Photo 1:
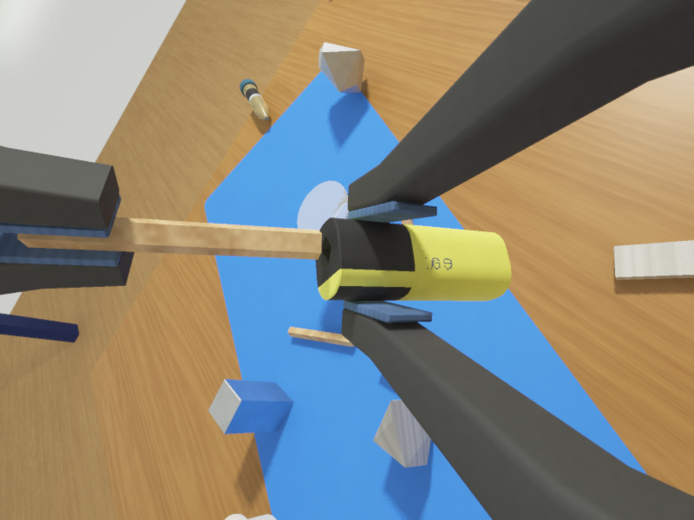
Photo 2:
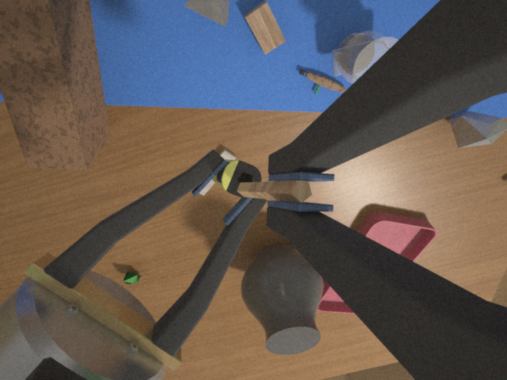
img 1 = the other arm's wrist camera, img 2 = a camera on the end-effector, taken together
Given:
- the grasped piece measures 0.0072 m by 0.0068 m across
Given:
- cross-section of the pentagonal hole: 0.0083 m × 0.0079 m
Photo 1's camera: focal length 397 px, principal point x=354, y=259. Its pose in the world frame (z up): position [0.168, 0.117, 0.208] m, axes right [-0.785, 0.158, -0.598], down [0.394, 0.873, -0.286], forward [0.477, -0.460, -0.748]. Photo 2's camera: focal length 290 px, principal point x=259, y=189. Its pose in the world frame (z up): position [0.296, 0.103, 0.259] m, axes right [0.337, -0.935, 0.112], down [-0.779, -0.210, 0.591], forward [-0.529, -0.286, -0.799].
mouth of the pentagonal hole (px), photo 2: x=245, y=179
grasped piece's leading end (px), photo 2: x=244, y=189
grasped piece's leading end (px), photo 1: x=318, y=244
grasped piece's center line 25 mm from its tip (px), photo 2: x=262, y=189
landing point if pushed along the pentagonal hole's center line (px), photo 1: x=331, y=245

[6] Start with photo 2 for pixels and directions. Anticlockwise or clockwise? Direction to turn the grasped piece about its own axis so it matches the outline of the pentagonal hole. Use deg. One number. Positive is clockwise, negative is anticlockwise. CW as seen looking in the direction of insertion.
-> 18

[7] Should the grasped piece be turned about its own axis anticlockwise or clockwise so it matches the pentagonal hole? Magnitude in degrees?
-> 18° clockwise
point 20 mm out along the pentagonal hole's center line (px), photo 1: x=243, y=248
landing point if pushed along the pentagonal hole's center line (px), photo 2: x=242, y=188
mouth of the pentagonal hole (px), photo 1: x=325, y=253

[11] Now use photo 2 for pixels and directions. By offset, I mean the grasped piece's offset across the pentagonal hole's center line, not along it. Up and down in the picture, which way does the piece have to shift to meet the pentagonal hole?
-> Up
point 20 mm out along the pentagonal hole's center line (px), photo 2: x=255, y=183

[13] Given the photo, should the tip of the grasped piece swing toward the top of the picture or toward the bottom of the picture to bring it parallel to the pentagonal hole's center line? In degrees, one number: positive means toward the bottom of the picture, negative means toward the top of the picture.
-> -6

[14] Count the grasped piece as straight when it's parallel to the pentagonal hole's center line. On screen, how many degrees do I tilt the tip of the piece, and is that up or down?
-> 6°, up
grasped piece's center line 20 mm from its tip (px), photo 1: x=231, y=239

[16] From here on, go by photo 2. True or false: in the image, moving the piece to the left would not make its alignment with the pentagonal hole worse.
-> False
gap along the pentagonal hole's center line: 3.1 mm

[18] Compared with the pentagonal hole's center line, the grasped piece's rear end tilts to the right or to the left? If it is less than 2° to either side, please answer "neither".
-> right

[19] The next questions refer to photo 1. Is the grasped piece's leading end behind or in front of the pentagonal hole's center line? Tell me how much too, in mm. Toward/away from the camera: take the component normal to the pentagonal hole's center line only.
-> 4.1 mm in front

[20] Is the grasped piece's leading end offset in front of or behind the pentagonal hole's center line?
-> in front

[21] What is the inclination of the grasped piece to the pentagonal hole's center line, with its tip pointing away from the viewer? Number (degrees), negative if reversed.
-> -8

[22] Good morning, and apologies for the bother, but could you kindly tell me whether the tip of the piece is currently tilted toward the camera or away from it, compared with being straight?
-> Toward
